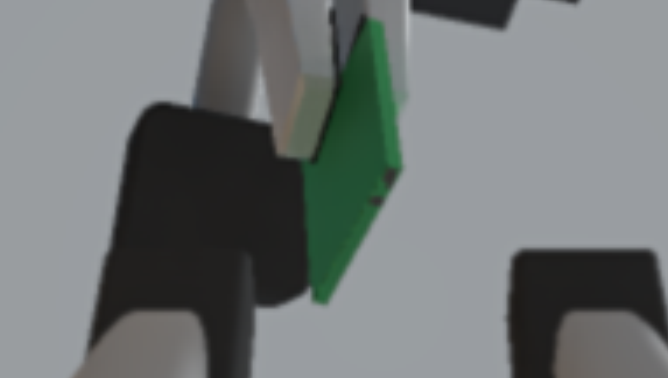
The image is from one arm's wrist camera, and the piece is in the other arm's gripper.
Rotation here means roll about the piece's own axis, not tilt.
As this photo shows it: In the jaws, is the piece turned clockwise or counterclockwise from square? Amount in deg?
Clockwise, 7.9°

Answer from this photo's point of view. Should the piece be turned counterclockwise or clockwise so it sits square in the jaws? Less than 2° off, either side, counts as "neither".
Counterclockwise

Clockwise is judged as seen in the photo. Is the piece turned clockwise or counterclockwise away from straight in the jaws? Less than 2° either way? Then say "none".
Clockwise

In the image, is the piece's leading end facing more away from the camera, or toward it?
Toward
